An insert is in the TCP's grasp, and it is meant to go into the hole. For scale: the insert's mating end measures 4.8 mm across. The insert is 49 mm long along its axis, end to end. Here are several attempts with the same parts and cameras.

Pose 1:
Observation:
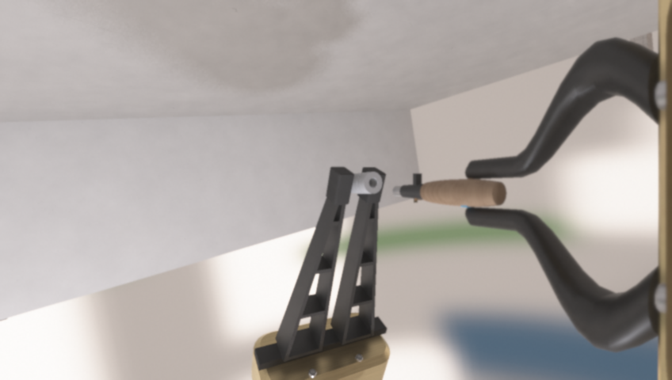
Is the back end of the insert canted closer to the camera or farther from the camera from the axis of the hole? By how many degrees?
Farther, 3°
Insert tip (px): (396, 191)
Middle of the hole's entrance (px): (373, 182)
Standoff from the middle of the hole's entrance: 17.3 mm

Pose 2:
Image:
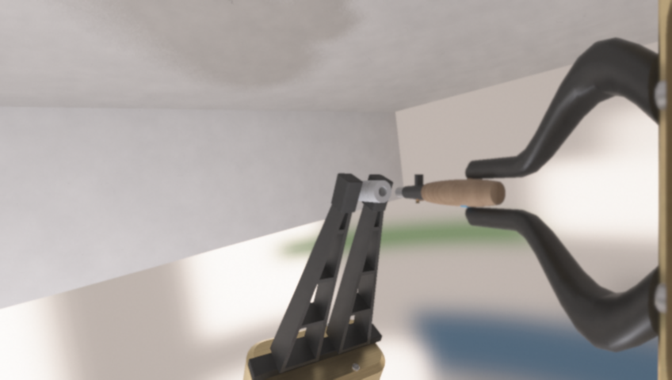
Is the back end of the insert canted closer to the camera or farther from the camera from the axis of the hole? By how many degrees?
Closer, 4°
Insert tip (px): (398, 192)
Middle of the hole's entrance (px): (382, 191)
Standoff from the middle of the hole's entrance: 11.6 mm

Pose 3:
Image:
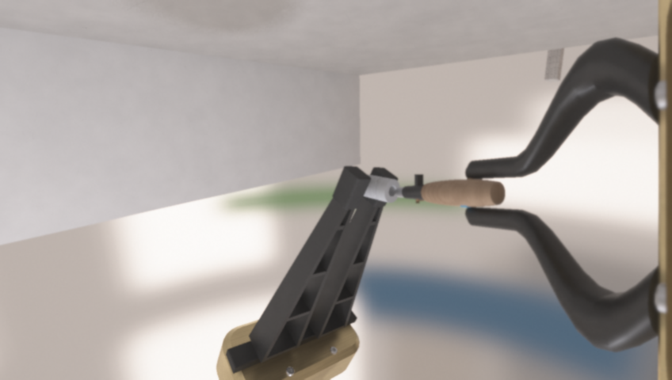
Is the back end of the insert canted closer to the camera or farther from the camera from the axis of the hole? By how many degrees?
Closer, 15°
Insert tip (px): (398, 192)
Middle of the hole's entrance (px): (392, 191)
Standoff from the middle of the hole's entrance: 2.9 mm

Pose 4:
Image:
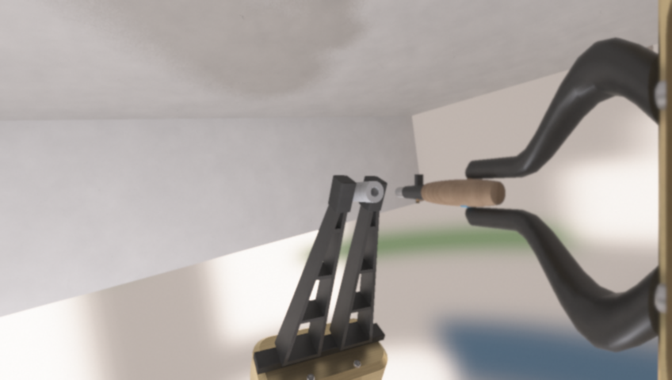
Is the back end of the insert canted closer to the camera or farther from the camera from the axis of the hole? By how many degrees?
0°
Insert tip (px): (398, 192)
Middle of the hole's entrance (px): (374, 191)
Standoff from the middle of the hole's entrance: 19.4 mm

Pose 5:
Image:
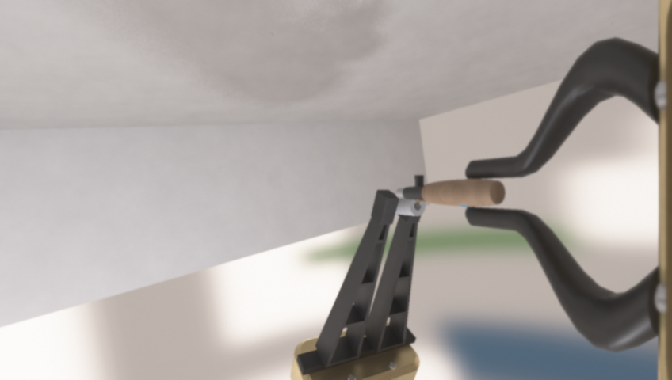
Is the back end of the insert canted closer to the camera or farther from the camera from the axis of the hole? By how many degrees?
0°
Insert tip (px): (399, 193)
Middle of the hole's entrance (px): (417, 206)
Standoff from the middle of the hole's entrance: 19.2 mm

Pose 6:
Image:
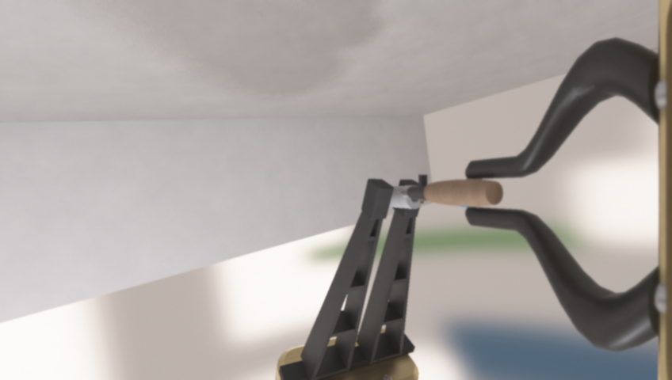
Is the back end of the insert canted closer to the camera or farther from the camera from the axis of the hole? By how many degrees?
Closer, 5°
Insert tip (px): (405, 192)
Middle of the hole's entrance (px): (415, 197)
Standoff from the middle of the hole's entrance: 0.3 mm
